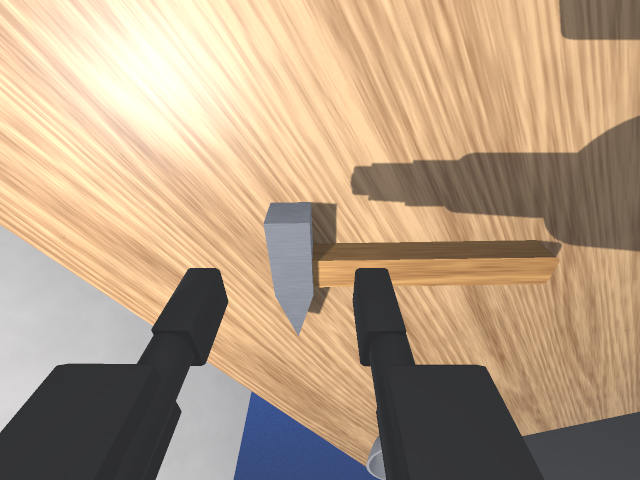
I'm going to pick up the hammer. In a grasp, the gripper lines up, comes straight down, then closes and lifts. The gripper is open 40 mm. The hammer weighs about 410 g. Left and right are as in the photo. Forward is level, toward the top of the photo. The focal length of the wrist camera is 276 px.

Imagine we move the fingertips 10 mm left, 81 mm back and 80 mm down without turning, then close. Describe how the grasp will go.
It's held firmly, and lifts cleanly.

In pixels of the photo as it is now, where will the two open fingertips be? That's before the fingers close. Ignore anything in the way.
[265, 289] and [321, 290]

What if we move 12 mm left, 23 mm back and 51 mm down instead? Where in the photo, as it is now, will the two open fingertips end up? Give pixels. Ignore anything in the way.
[239, 248] and [318, 248]

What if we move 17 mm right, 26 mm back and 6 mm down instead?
[286, 323] and [391, 323]

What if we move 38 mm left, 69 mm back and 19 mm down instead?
[188, 359] and [266, 359]

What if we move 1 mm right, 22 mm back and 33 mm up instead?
[208, 439] and [364, 439]
